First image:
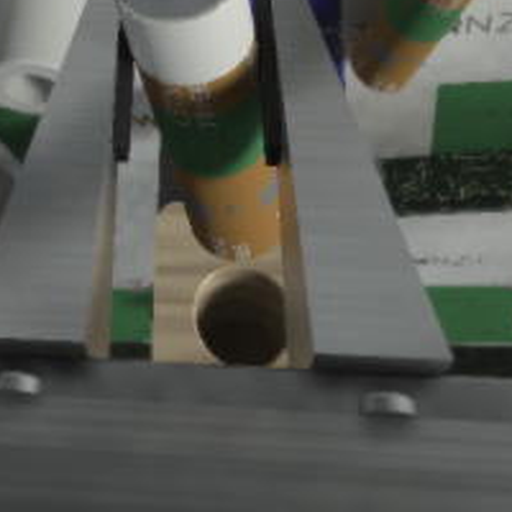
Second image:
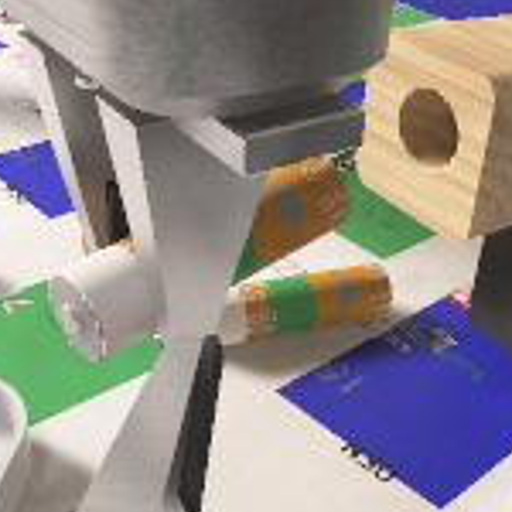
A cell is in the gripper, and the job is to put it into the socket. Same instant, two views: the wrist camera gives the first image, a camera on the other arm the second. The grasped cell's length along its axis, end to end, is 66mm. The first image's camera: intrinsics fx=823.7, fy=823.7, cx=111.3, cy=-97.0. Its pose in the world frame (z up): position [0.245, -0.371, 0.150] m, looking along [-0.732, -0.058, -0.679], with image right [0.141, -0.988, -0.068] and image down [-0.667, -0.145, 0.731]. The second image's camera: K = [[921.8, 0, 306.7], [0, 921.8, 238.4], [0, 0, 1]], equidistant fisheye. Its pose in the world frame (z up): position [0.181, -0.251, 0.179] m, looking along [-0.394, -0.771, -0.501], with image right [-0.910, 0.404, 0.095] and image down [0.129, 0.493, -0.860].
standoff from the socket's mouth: 32.8 mm
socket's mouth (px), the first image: (242, 315)
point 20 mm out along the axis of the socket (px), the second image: (364, 143)
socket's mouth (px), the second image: (427, 129)
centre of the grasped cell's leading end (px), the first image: (237, 214)
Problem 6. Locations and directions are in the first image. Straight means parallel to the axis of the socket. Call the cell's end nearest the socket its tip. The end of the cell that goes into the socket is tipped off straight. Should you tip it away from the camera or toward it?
away
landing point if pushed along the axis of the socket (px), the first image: (232, 276)
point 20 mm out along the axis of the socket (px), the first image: (246, 282)
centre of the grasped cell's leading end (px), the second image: (320, 189)
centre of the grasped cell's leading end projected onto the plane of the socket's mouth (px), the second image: (427, 162)
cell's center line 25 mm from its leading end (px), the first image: (218, 138)
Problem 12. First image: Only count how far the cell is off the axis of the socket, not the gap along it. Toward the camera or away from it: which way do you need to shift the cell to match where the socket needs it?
Toward
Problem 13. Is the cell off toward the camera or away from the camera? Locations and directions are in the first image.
away from the camera
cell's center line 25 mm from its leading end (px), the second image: (236, 233)
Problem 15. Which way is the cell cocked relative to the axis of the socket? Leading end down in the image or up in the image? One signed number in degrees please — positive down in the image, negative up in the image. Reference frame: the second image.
-10
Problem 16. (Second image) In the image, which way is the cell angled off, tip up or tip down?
Tip up
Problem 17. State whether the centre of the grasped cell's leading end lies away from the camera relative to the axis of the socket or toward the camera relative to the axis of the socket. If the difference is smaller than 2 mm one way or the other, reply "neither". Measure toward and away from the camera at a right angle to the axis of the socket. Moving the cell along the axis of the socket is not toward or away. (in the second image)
away
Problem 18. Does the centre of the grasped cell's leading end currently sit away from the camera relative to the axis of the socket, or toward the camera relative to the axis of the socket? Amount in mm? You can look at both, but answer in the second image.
away, 2.6 mm
